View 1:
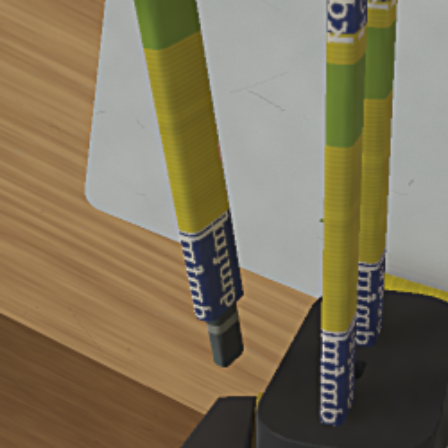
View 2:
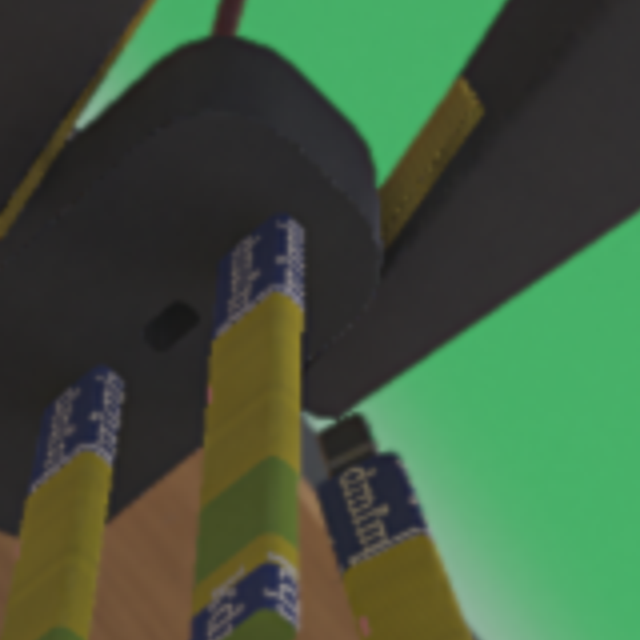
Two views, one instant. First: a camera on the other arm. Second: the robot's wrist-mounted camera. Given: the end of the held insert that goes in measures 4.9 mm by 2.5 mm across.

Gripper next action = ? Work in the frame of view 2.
Swing the held insert's back end 9° left and 3° farther from the camera, pivoting on its tip. Twist it 19° counterclockwise, as seen from its back end. Shift the held insert 15 mm left and 8 mm closer to the camera. Then slide it straight in.
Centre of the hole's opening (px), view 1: (353,369)
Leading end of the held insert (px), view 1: (229,357)
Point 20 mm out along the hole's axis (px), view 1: (358,239)
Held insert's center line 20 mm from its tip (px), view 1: (207,234)
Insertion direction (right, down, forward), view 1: [-0.03, 0.90, 0.43]
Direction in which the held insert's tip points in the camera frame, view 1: [0.07, 0.83, 0.55]
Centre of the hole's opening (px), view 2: (169,326)
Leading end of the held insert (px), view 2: (342,429)
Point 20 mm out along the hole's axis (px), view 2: (156,452)
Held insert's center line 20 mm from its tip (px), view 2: (384,549)
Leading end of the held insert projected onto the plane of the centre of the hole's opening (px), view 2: (342,418)
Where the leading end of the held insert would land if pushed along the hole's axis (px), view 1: (229,369)
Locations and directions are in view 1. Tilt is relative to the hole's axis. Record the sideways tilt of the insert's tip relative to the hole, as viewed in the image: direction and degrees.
Right, 6°
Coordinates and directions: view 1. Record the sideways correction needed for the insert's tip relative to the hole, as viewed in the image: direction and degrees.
Left, 6°
